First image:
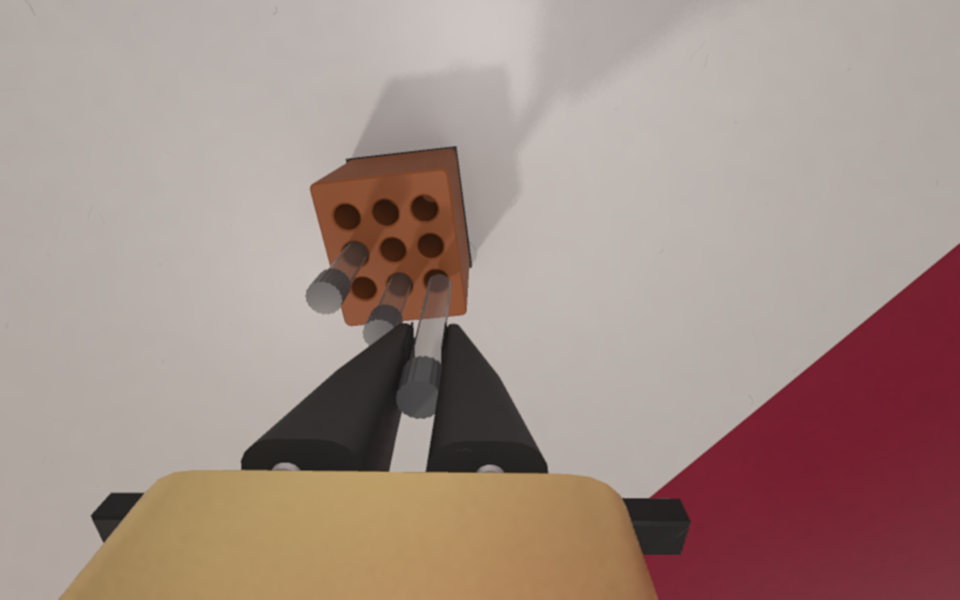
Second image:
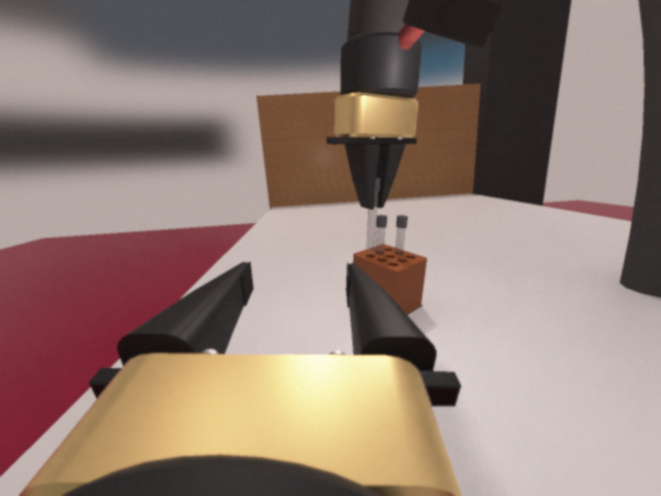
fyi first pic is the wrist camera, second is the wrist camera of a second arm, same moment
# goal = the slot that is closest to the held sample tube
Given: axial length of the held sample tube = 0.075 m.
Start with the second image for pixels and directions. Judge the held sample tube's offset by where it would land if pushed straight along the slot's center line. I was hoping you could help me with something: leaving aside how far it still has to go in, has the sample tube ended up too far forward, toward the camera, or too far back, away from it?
forward

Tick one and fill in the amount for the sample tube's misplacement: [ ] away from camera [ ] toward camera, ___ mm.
Toward camera, 2.9 mm
